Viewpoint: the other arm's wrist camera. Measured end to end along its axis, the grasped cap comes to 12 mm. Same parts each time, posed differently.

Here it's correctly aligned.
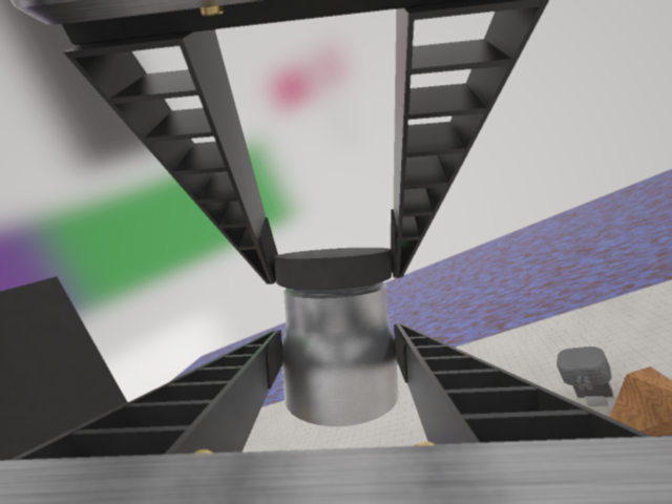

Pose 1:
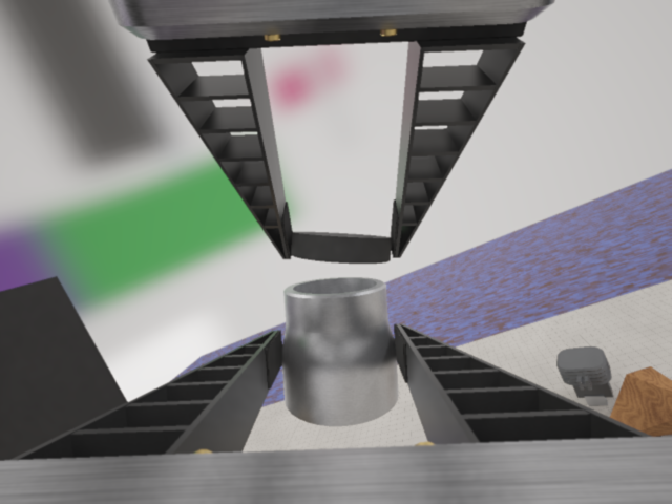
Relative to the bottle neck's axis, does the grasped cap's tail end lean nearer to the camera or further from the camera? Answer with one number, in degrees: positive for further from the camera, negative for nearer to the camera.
-1

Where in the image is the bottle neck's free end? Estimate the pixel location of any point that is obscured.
(334, 285)

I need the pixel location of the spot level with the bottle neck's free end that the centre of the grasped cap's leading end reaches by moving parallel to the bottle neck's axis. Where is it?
(341, 276)

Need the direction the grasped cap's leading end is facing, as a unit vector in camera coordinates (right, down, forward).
[-0.06, 0.99, 0.09]

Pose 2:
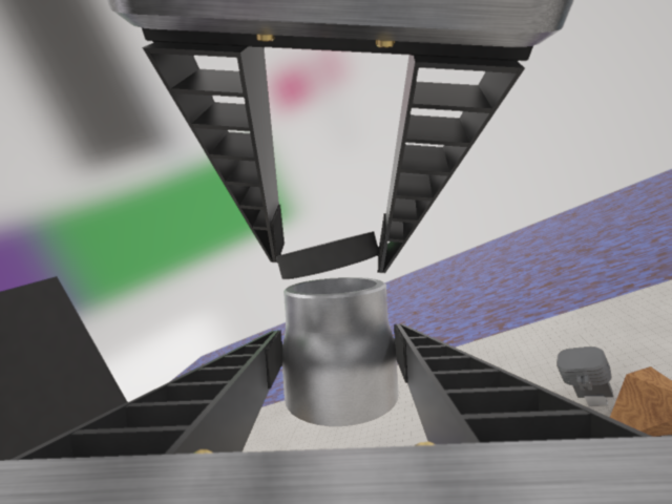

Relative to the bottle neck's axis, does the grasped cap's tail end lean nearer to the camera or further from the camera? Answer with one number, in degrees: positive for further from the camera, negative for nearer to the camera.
+2

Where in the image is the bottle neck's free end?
(334, 285)

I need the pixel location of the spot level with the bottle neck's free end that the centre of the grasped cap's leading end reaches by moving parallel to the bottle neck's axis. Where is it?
(331, 278)

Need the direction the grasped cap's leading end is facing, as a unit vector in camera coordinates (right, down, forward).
[0.25, 0.97, 0.04]

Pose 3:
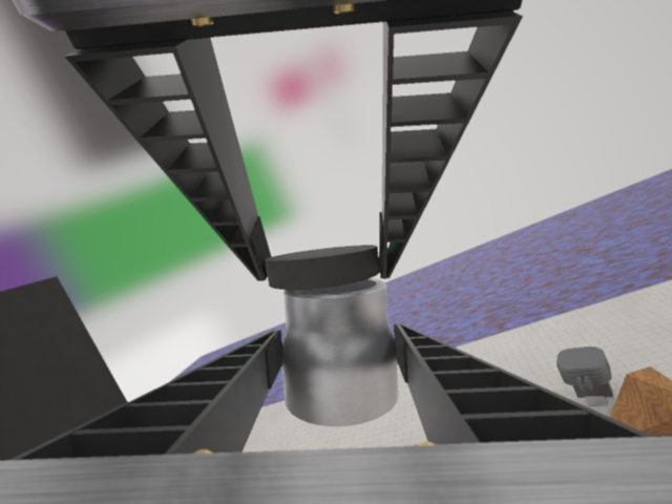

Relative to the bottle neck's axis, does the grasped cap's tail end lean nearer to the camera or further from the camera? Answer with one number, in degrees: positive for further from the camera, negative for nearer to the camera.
0

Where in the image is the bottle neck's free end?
(334, 285)

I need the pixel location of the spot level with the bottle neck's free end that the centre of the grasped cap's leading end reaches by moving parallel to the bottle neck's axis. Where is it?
(325, 284)

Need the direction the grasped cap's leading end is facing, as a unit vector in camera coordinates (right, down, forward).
[0.12, 0.99, 0.08]

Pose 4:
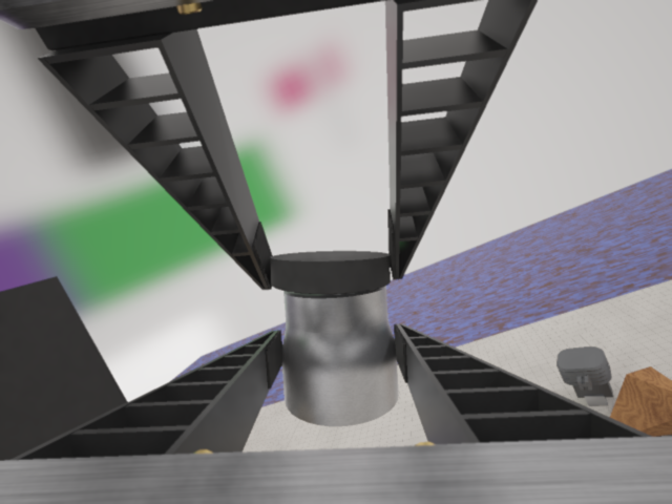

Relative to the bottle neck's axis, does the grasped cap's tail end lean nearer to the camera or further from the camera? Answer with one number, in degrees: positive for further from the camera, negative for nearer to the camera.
0

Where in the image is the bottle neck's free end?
(334, 285)

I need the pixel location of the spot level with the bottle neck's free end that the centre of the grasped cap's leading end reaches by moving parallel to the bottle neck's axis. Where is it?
(331, 286)

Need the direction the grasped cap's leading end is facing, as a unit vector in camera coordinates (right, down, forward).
[0.02, 1.00, 0.08]

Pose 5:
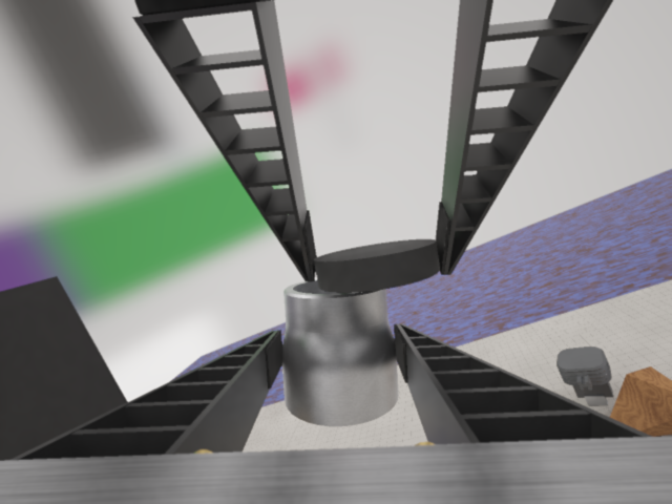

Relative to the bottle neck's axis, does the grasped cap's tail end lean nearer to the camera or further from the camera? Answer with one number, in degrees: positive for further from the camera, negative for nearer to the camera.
-1

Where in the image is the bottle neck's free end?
(334, 285)

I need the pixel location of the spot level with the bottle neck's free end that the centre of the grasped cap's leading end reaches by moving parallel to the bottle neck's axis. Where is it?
(378, 285)

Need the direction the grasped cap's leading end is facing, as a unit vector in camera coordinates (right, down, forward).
[0.16, 0.98, 0.09]

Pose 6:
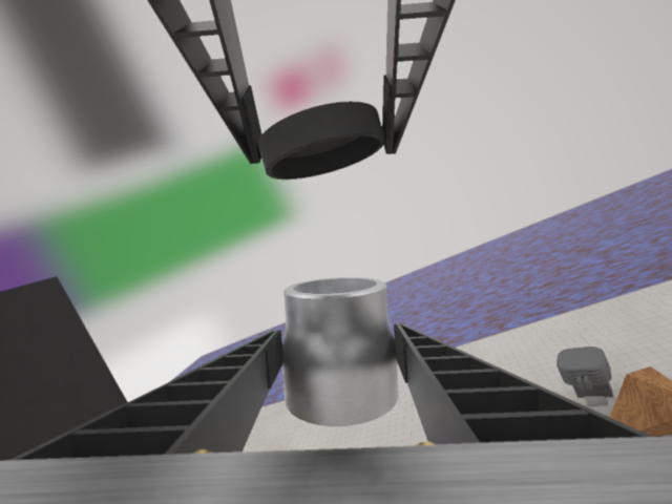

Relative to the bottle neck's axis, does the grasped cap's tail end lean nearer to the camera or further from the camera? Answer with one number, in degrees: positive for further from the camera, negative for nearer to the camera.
+4

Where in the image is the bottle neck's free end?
(334, 285)

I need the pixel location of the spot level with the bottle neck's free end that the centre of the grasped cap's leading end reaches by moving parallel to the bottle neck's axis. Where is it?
(334, 287)

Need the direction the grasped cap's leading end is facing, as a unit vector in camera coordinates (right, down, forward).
[0.26, 0.97, 0.01]

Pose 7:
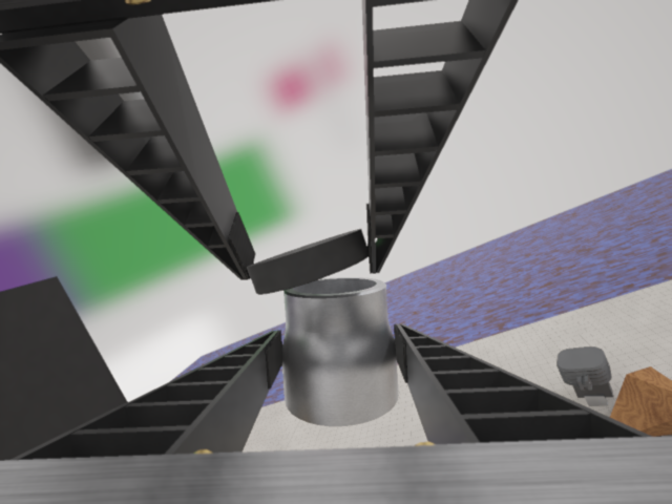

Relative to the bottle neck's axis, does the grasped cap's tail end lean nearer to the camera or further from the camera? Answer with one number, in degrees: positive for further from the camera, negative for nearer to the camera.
+1

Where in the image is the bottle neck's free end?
(334, 285)

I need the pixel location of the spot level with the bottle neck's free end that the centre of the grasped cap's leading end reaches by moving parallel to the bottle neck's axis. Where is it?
(314, 288)

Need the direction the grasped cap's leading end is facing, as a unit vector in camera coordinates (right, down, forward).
[0.31, 0.95, 0.07]
